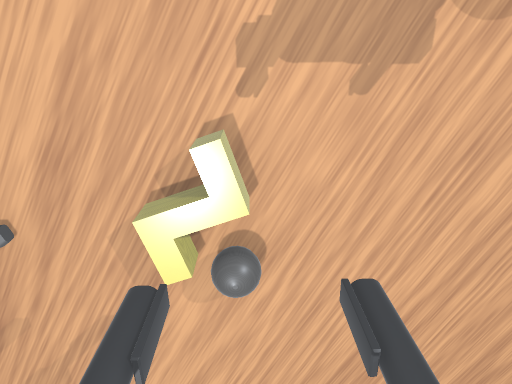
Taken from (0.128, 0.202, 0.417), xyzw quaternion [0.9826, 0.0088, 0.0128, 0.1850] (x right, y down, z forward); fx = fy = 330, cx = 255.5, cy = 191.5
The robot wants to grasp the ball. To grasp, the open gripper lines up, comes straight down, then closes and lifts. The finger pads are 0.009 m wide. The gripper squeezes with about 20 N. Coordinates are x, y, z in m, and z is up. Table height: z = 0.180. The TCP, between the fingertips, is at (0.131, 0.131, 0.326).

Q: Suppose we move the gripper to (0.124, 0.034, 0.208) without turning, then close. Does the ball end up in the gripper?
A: No.
